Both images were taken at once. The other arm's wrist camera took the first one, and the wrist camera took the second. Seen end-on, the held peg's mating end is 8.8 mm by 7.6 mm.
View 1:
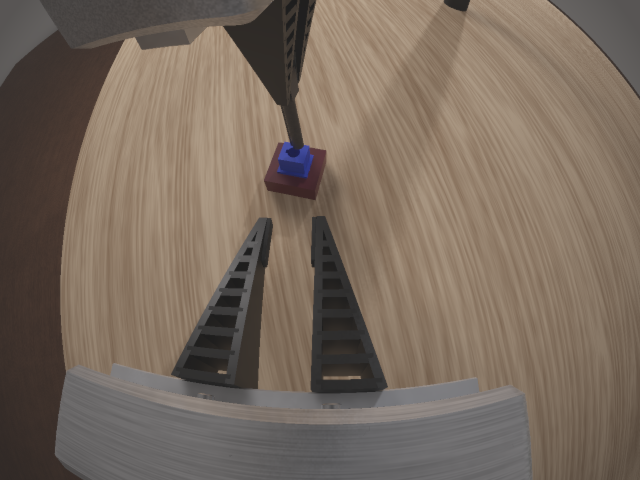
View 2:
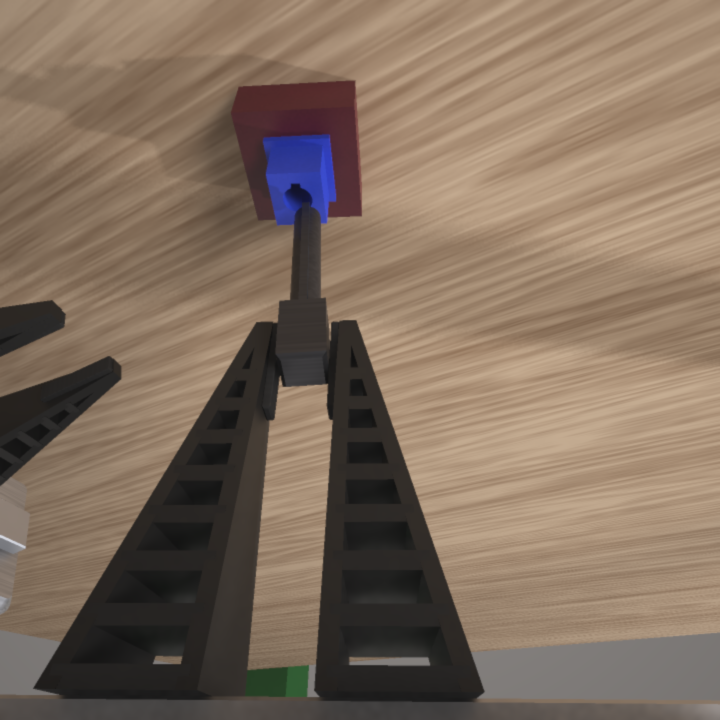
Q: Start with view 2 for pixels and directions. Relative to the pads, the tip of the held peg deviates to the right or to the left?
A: left
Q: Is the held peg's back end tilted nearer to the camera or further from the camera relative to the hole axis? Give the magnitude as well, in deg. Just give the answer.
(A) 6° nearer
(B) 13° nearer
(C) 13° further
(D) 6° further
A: A
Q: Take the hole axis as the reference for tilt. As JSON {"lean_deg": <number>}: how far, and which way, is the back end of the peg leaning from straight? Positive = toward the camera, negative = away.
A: {"lean_deg": 6}
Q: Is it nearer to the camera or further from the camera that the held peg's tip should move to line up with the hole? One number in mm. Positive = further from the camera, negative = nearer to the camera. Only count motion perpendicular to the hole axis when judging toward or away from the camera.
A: -2.1
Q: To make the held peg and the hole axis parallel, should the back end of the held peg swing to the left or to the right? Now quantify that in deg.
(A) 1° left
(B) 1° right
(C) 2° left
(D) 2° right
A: C
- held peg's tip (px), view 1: (298, 145)
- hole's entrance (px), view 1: (293, 152)
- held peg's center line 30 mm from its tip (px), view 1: (290, 112)
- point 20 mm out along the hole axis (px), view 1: (290, 133)
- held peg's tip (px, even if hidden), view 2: (307, 217)
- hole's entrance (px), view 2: (297, 199)
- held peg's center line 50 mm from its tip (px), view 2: (304, 338)
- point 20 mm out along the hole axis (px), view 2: (291, 245)
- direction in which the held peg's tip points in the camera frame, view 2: [-0.05, -0.73, 0.68]
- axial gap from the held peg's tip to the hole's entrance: 4.3 mm
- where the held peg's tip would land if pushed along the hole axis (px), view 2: (308, 207)
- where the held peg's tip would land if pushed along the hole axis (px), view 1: (298, 149)
